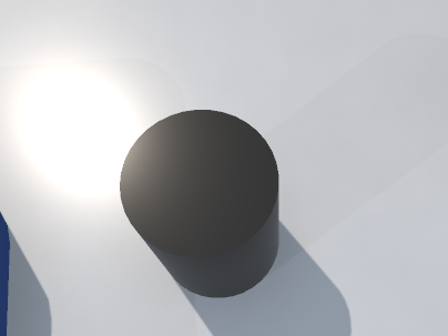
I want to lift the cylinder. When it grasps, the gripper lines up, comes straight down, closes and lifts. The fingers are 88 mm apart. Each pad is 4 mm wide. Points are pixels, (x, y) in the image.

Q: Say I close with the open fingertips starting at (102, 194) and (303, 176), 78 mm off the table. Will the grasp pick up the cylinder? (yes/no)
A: yes
